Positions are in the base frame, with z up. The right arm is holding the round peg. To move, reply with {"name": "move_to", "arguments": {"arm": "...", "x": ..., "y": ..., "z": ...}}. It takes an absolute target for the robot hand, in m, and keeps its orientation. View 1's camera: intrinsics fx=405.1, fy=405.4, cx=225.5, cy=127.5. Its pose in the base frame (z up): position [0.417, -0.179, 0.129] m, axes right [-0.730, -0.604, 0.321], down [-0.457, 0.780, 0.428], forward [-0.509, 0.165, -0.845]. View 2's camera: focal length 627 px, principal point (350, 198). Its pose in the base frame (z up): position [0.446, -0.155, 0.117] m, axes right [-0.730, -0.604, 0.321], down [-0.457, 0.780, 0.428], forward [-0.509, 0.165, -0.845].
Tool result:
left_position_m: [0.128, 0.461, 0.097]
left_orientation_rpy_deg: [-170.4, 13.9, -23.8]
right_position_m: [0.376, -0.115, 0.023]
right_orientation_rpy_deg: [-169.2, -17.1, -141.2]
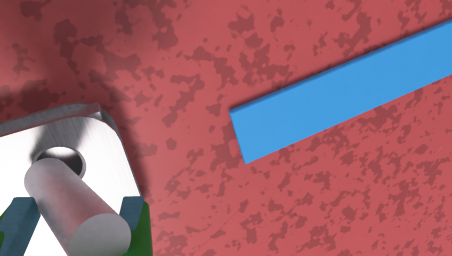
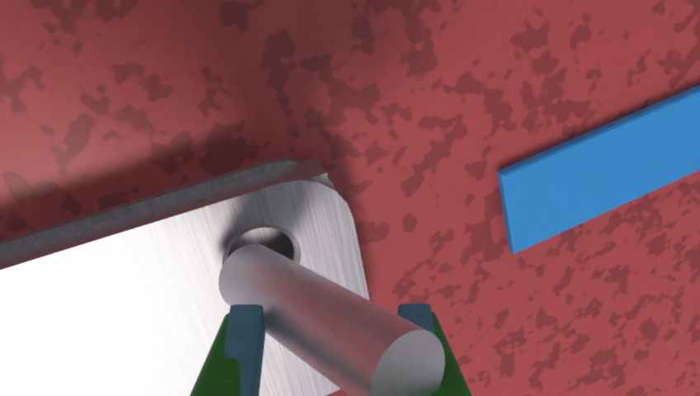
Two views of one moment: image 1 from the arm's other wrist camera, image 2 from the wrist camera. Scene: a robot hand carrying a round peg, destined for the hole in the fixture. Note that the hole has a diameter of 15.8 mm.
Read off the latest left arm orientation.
[-170.4, 13.9, -23.8]

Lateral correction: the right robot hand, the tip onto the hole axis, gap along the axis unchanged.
{"name": "move_to", "arguments": {"arm": "right", "x": 0.374, "y": -0.118, "z": 0.023}}
